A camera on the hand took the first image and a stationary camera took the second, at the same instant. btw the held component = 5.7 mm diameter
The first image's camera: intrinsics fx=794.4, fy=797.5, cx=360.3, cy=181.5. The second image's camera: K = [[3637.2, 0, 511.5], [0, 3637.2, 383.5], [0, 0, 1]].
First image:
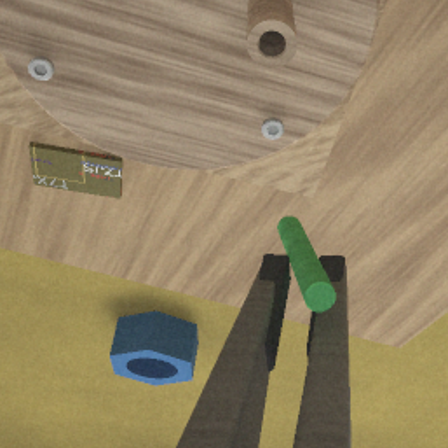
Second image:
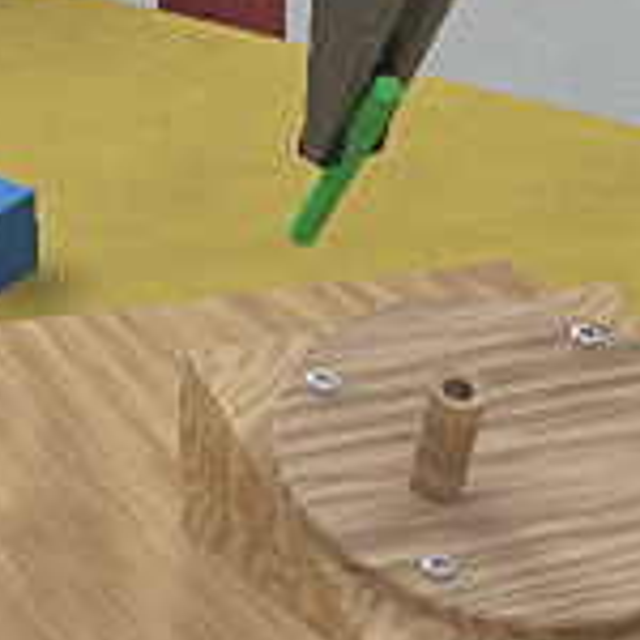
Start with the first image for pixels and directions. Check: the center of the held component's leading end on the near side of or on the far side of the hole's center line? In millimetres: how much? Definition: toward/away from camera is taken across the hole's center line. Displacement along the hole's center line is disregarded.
43.4 mm to the far side

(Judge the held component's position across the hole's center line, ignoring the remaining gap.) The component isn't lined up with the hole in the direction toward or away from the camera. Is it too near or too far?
Too far

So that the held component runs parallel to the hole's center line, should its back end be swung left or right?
left

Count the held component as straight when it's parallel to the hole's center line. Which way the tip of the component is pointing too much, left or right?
It points too much to the left.

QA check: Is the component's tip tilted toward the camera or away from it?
The tip is tilted 19° away from the camera.

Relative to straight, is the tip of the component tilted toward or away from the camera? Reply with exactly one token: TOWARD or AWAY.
AWAY
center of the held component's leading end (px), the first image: [289, 226]
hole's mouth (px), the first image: [272, 44]
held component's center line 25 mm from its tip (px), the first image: [302, 256]
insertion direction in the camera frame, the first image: [-0.11, -0.51, 0.85]
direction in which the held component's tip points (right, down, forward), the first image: [-0.20, -0.19, 0.96]
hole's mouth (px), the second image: [458, 388]
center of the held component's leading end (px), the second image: [302, 234]
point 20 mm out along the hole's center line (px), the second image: [478, 307]
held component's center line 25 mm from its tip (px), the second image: [343, 165]
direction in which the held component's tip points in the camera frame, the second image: [-0.36, 0.49, 0.80]
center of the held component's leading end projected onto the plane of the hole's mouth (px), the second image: [295, 267]
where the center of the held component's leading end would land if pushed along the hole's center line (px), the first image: [287, 208]
